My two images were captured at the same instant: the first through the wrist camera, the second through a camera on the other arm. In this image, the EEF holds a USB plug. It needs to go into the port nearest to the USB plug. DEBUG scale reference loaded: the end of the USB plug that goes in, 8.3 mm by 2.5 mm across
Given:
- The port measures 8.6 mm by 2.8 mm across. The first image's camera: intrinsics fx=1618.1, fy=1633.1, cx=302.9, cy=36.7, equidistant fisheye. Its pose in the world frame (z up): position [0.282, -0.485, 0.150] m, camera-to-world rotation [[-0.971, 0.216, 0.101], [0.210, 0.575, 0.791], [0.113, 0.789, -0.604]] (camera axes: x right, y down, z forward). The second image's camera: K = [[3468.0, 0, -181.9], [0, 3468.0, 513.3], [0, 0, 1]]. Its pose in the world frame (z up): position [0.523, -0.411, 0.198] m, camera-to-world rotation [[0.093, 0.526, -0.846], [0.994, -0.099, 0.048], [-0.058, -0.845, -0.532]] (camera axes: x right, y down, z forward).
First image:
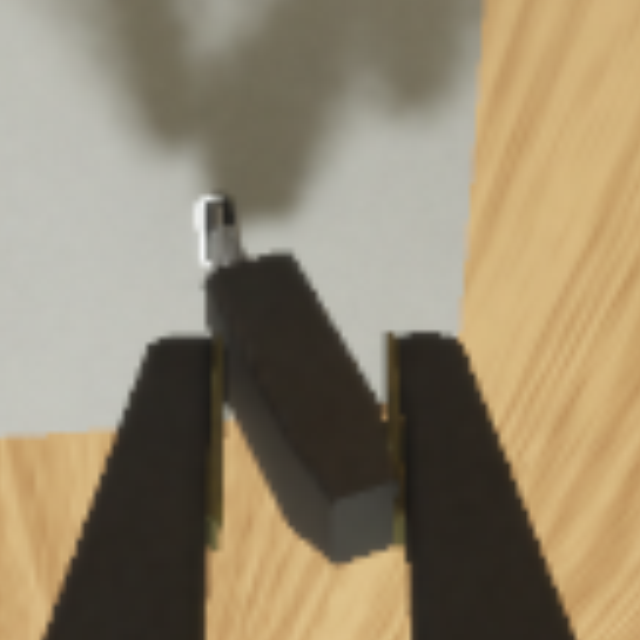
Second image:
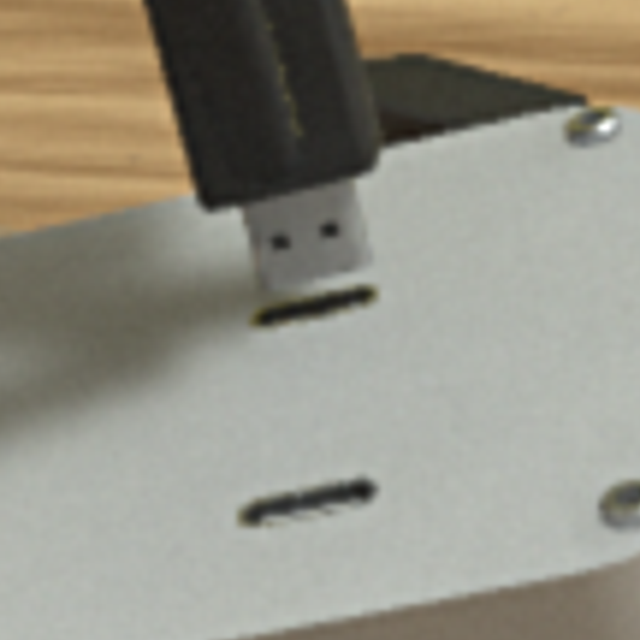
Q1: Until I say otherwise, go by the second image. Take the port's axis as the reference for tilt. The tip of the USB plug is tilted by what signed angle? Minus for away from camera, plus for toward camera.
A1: +16°
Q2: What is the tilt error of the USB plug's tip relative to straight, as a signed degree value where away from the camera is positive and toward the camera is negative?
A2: -16°
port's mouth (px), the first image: (219, 232)
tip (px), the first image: (221, 258)
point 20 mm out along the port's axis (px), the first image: (238, 402)
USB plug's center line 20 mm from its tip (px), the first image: (306, 416)
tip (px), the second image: (318, 276)
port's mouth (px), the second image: (314, 307)
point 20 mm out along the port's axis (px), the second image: (242, 62)
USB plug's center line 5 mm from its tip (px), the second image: (300, 209)
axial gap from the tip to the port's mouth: 2.4 mm
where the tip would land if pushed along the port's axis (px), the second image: (326, 304)
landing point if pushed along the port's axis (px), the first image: (219, 239)
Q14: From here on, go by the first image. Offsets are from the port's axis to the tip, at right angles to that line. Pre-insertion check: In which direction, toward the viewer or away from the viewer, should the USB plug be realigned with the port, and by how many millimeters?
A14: Toward the viewer, 0.9 mm
